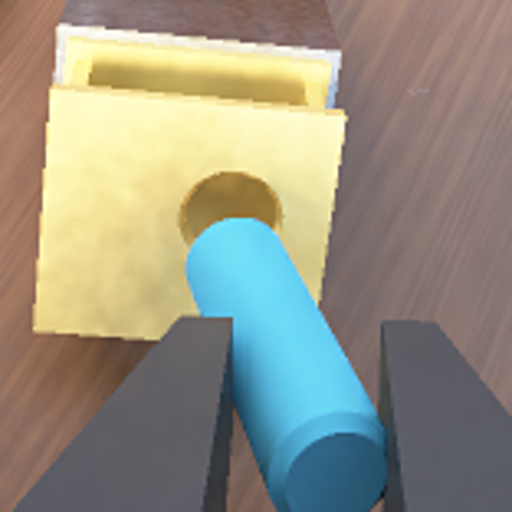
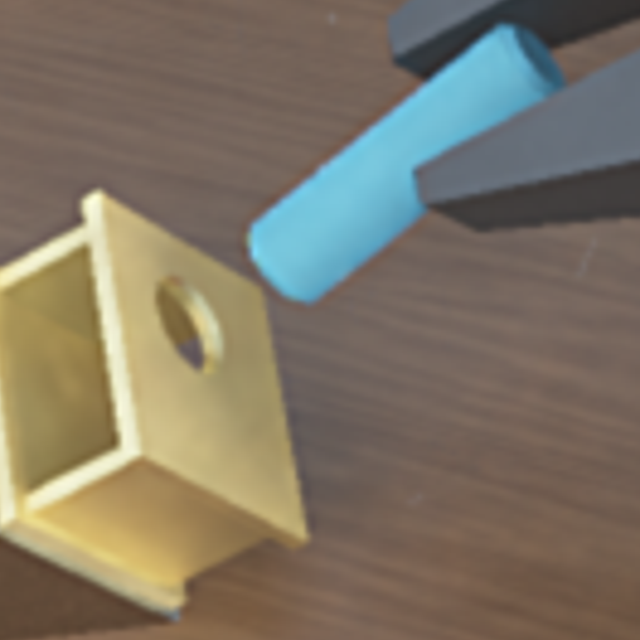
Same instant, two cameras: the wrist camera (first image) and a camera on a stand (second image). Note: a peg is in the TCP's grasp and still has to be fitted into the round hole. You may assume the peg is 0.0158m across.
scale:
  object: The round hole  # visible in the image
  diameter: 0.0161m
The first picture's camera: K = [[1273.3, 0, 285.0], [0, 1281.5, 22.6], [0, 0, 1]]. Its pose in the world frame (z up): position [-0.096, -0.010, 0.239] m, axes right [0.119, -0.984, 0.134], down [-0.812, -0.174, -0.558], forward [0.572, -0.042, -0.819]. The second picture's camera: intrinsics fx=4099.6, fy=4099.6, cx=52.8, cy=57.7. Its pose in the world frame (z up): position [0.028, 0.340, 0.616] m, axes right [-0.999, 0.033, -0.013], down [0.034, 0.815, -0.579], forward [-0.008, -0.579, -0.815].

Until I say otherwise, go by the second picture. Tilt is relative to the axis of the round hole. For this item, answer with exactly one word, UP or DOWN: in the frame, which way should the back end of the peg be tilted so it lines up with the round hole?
DOWN

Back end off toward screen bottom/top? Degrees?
Toward screen top, 10°

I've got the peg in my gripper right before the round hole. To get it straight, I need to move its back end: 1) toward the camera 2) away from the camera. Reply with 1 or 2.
1

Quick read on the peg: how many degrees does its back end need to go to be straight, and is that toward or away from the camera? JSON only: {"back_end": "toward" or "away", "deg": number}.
{"back_end": "toward", "deg": 4}

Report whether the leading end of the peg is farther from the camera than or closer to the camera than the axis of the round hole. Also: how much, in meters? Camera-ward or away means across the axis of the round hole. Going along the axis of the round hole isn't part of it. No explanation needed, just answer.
Closer, 0.003 m

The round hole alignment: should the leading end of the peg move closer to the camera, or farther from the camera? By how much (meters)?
Farther, 0.003 m

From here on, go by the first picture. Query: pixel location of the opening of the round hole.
(231, 219)

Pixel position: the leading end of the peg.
(233, 259)

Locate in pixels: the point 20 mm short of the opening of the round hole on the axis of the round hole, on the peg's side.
(233, 276)

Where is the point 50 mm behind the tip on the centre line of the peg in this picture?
(320, 445)

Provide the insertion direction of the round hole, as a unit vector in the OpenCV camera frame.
[-0.06, -0.30, 0.95]

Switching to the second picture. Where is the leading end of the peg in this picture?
(276, 268)

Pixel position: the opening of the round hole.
(189, 324)

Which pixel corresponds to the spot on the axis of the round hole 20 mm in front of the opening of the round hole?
(286, 273)

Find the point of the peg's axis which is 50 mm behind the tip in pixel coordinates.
(507, 83)

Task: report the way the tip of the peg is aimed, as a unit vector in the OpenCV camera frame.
[-0.71, 0.60, 0.37]

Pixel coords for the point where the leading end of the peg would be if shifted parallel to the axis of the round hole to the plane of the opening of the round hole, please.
(178, 320)

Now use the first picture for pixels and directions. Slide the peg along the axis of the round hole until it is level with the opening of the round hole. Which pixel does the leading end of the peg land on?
(230, 202)

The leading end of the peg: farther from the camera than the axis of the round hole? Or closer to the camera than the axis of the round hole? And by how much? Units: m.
Closer, 0.003 m

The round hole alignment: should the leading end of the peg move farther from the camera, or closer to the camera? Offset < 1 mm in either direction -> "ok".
Farther
